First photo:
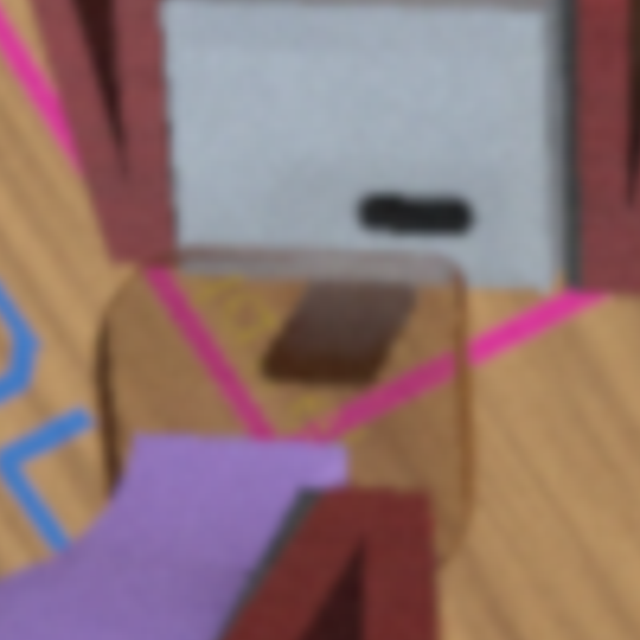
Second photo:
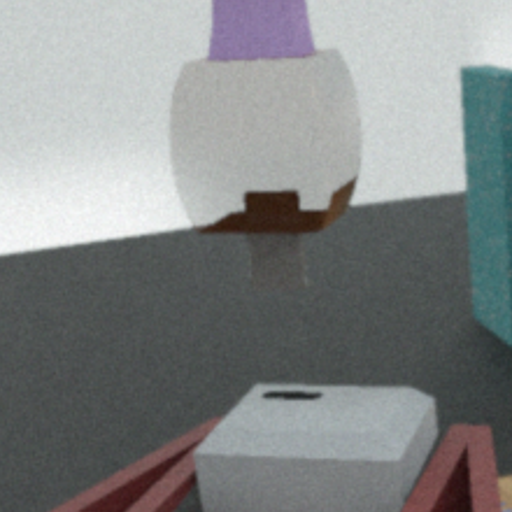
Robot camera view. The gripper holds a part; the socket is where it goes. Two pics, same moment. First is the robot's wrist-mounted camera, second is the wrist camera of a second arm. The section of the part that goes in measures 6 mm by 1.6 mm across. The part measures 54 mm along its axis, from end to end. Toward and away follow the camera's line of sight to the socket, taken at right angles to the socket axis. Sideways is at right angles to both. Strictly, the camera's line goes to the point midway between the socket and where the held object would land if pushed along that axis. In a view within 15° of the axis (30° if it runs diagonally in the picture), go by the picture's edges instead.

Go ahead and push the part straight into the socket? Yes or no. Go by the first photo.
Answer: Yes. It's lined up and straight, so guide it straight in.

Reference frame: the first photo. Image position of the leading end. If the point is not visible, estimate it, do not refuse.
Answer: (364, 293)

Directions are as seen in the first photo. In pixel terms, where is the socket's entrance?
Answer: (414, 215)

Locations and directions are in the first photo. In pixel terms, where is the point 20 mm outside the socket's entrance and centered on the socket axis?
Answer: (325, 361)

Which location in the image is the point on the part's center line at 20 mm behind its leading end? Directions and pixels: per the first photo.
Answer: (263, 459)

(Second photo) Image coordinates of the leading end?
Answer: (279, 288)

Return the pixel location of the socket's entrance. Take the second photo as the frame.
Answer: (292, 395)

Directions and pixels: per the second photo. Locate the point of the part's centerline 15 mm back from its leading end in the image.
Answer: (267, 141)

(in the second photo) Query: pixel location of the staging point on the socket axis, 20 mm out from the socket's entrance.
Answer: (272, 207)

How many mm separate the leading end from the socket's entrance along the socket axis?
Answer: 11.7 mm

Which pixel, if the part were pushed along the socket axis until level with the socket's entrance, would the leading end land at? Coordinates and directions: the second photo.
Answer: (291, 396)

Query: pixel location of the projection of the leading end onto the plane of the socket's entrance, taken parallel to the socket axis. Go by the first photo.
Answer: (414, 211)
